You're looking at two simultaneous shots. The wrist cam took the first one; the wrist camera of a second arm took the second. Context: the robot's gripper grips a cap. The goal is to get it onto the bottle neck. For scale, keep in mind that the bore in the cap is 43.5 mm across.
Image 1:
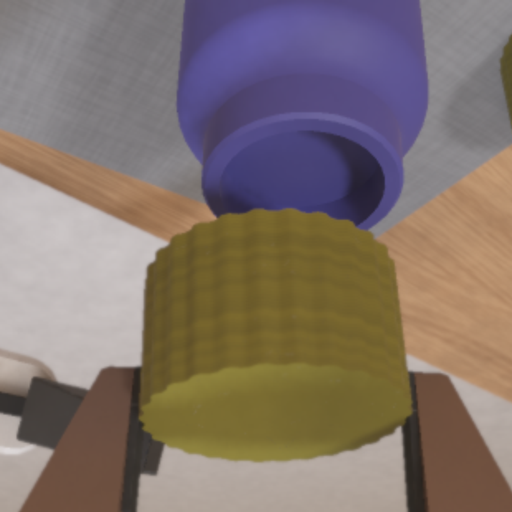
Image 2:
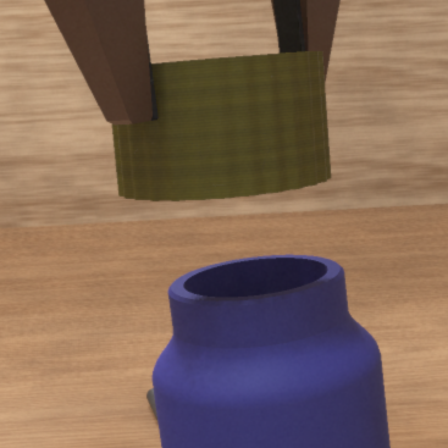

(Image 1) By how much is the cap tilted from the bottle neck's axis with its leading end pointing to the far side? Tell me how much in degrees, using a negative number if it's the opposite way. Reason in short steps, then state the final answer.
If it were straight, the cap would be seen about 58° from end-on
It's seen about 58° from end-on
Its tail end leans 58 - 58 = 0°
Answer: 0
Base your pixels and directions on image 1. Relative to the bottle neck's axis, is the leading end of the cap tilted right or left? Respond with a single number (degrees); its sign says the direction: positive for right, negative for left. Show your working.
Leading end at (269, 286)
20 mm back along its center line: (273, 379)
If it were straight, that would be at (268, 378)
The difference has a component of 5.0 px right
At about 5.38 px/mm, that's 5.0 / 5.38 = 0.9 mm
Its tail end leans asin(0.9 / 20) = 3° that way, so its leading end points left
Answer: -3
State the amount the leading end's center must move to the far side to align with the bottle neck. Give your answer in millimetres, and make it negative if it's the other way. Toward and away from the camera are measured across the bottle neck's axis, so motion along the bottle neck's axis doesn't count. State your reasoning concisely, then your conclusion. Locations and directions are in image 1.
Image 1: leading end at (269, 286), bottle neck at (301, 191)
Image 2: leading end at (224, 184), bottle neck at (255, 276)
Let g be the gap along the axis, d the offset away from image 1's camera, and s the offset to the right in image 1
s ≈ -6.4 mm
In image 1 it looks 17.8 mm out along the axis: 0.77 g + 0.64 d + 0.02 s = 17.8
In image 2 it looks 21.6 mm out along the axis: 0.97 g - 0.16 d + 0.19 s = 21.6
Solving: g = 23.5 mm, d = -0.2 mm
Answer: 0.2
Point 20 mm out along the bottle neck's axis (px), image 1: (302, 272)
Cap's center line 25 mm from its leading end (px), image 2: (215, 75)
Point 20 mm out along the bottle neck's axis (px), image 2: (245, 193)
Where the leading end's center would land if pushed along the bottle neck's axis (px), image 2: (237, 283)
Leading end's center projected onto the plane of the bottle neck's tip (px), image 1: (271, 191)
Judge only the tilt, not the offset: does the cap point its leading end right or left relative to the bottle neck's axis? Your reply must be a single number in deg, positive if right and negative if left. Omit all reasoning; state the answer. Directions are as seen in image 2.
-2
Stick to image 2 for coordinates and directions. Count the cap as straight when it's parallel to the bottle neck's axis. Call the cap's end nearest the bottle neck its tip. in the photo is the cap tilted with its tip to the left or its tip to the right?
left
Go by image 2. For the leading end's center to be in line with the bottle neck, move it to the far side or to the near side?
Far side
